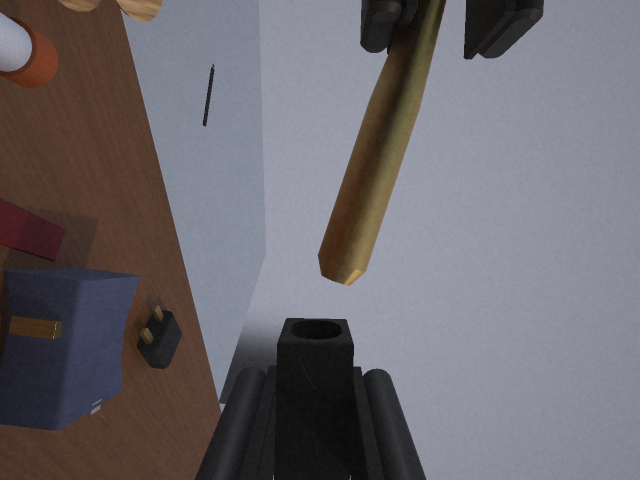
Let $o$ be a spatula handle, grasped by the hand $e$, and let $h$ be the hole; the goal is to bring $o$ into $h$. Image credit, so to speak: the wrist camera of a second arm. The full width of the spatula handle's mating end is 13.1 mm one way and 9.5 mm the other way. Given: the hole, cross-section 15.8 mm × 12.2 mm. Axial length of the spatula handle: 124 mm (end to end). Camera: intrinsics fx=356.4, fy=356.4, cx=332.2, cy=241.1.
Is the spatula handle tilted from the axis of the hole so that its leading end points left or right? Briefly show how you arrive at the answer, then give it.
Leading end at [335, 280]
50 mm back along its center line: [405, 69]
If it were straight, that would be at [342, 51]
The difference has a component of 65.2 px right
At about 4.51 px/mm, that's 65.2 / 4.51 = 14.5 mm
Its rear end leans asin(14.5 / 50) = 17° that way, so its leading end points left
=> Left
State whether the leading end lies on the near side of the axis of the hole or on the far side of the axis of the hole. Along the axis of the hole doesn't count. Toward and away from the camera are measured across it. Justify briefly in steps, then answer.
Leading end at [335, 280], hole at [316, 328]
Gap along the axis ≈ 12.7 mm
Pushed straight in, it lands at [333, 336]
Its miss has a component of 6.9 px to the near side
Scale that way ≈ 1.29 px/mm
Offset = 6.9 / 1.29 = 5.3 mm
=> Near side
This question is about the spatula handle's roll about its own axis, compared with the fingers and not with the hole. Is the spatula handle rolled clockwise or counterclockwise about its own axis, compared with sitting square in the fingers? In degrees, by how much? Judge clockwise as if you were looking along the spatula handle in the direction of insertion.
25° counterclockwise
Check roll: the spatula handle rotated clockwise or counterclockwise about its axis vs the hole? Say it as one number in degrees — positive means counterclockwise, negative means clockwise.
24
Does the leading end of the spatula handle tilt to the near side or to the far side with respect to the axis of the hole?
Near side
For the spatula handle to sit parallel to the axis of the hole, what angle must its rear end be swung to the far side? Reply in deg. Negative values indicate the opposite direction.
-3
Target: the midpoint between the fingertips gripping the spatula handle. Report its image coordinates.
[443, 37]
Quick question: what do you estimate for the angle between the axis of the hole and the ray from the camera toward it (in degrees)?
74
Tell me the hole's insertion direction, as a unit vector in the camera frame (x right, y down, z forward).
[-0.03, 1.00, 0.04]
